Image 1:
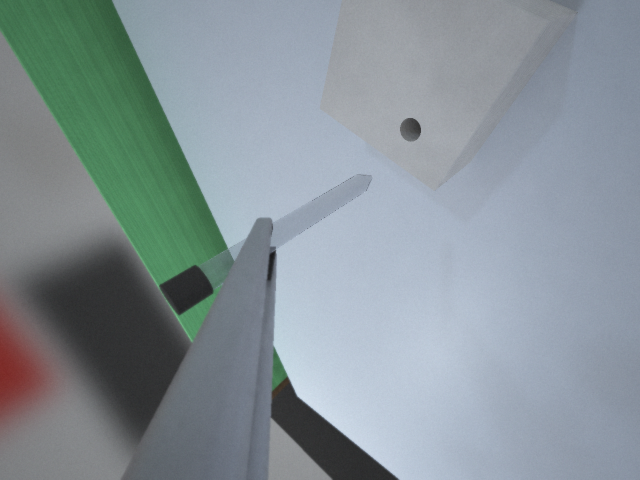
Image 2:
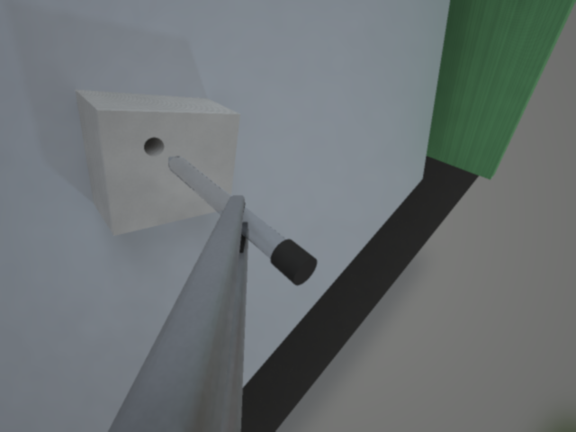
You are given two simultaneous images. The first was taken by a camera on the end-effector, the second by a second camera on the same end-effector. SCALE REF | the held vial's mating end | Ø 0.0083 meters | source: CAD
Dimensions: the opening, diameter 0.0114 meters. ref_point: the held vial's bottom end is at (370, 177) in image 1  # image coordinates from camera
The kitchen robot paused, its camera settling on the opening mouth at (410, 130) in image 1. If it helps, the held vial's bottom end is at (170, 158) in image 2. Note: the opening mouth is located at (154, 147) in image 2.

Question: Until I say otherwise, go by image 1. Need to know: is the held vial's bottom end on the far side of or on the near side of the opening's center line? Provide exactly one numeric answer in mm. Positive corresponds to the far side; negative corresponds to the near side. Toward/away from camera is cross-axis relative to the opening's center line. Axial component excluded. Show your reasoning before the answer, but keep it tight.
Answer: Image 1: tip at (370, 177), opening at (410, 130)
Image 2: tip at (170, 158), opening at (154, 147)
Let g be the gap along the axis, d the offset away from image 1's camera, and s the offset downward in image 1
s ≈ 9.6 mm
In image 1 it looks 22.3 mm out along the axis: 0.55 g + 0.83 d - 0.04 s = 22.3
In image 2 it looks -0.7 mm across the axis (down is positive): -0.97 d + 0.23 s = -0.7
Solving: g = 36.7 mm, d = 3.0 mm
So: 3.0

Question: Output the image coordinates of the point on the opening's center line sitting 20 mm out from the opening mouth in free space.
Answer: (386, 142)

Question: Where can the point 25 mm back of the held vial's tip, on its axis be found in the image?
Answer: (332, 200)

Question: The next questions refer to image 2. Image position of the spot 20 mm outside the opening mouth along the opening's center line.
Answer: (169, 159)

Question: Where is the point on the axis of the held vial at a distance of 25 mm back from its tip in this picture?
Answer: (195, 180)

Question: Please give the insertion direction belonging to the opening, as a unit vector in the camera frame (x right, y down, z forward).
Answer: [-0.67, -0.48, 0.56]

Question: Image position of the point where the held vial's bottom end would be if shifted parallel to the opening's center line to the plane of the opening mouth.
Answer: (141, 134)

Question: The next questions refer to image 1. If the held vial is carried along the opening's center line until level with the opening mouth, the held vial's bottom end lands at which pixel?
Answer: (414, 150)

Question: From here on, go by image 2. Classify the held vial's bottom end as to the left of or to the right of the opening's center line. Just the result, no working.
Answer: left

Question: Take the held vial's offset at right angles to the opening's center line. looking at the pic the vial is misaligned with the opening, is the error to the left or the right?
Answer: to the left
